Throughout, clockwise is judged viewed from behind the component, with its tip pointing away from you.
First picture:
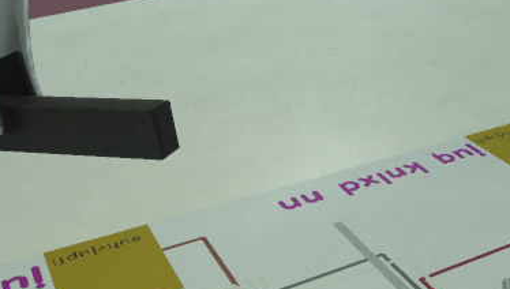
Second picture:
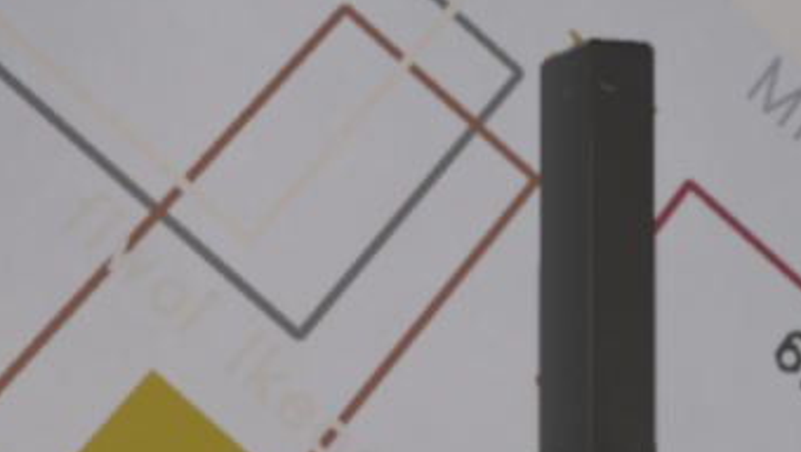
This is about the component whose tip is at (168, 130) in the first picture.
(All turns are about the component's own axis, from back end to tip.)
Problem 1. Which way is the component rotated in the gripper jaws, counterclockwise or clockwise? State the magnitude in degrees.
14° clockwise

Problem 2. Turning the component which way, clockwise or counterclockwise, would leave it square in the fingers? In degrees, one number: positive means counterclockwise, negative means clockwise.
+14
